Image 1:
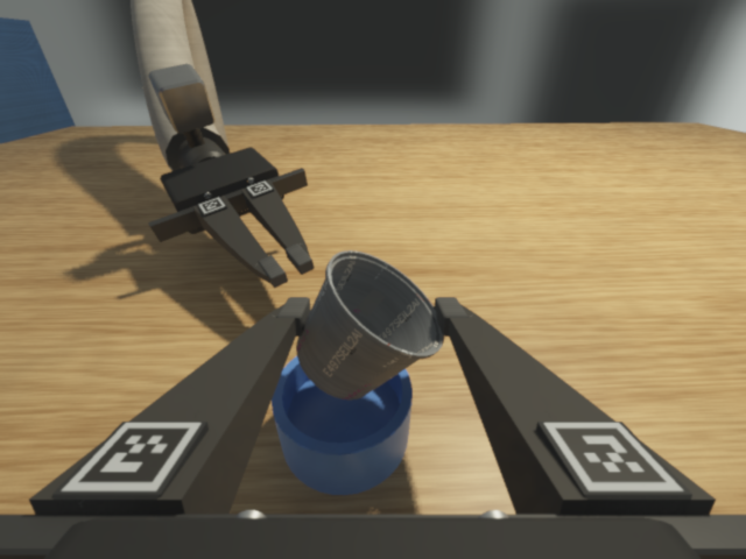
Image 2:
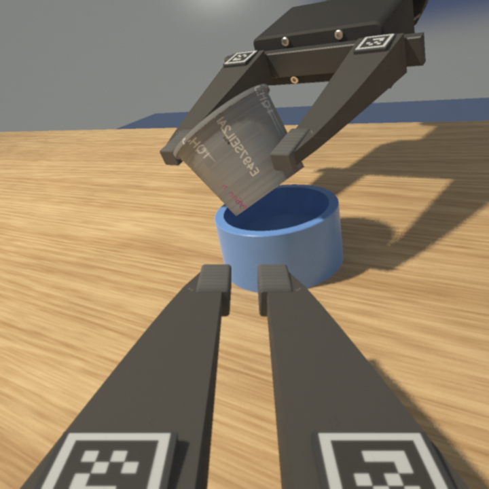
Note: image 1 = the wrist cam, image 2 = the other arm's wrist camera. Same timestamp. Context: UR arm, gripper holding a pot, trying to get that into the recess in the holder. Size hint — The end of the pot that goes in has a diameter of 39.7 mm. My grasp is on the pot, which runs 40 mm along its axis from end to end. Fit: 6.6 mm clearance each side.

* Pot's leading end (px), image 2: (269, 191)
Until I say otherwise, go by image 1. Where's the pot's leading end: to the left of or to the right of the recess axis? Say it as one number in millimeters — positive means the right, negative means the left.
-1.5
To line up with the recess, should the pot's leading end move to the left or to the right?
Right
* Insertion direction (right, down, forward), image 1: [0.00, 0.83, 0.55]
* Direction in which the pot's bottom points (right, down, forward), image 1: [-0.55, 0.69, 0.47]
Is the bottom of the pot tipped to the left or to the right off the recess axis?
Left
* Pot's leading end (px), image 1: (337, 359)
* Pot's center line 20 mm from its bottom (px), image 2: (245, 157)
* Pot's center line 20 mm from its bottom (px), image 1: (361, 330)
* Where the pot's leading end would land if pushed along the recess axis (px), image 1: (338, 376)
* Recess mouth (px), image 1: (342, 387)
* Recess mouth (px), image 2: (275, 207)
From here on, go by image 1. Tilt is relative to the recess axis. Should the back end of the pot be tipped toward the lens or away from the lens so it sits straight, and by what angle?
Away from the lens, 5°
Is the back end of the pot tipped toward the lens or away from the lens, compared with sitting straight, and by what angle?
Toward the lens, 5°
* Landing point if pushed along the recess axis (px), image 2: (273, 212)
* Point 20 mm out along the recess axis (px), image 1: (340, 354)
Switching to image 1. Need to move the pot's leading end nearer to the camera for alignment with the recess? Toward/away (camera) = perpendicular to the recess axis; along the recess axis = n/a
Yes
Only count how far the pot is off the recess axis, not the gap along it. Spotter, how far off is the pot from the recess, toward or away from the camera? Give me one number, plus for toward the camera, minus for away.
-6.5 mm
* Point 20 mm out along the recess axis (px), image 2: (269, 168)
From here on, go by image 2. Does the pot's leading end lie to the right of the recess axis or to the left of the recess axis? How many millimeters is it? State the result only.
1.6 mm left
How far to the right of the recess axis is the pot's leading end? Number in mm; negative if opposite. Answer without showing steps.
-1.6
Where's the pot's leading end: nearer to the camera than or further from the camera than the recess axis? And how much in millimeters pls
6.5 mm nearer
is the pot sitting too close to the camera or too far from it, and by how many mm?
too close to the camera, 6.5 mm
